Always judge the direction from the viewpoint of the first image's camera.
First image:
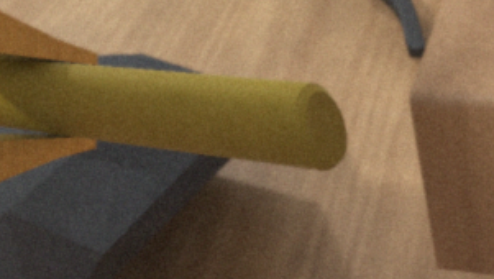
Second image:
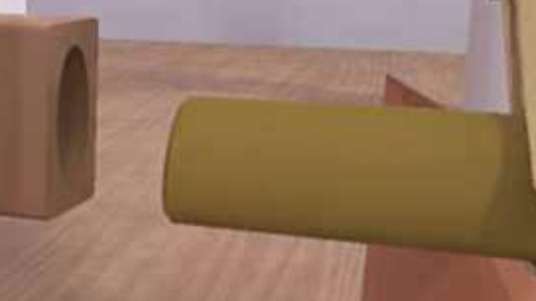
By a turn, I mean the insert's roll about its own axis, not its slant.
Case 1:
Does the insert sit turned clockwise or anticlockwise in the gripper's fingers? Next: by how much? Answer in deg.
25° clockwise

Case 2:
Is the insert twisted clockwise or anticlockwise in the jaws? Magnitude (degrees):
25° clockwise
